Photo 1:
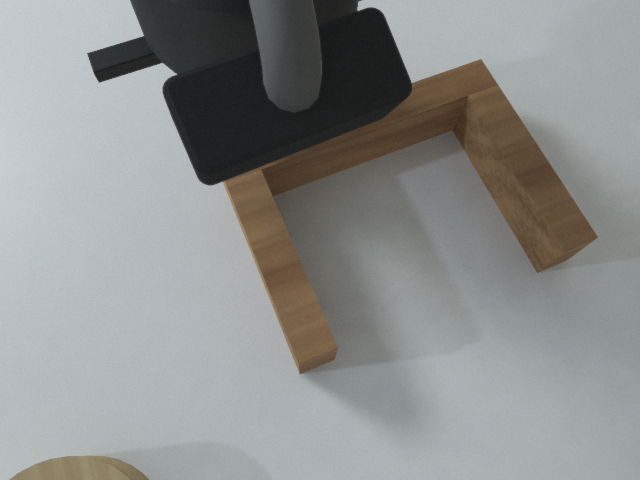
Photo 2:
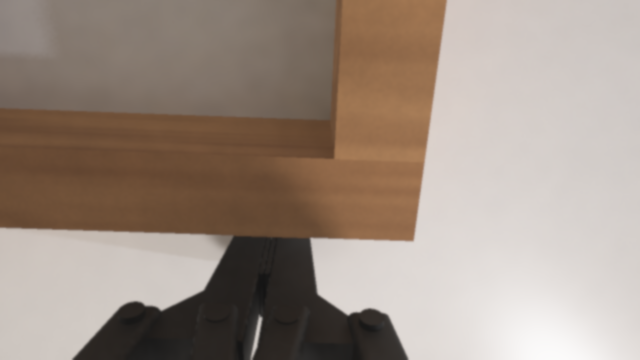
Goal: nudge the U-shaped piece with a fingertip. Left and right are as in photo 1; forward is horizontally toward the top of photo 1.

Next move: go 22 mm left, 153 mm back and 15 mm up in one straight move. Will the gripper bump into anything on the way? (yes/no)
yes
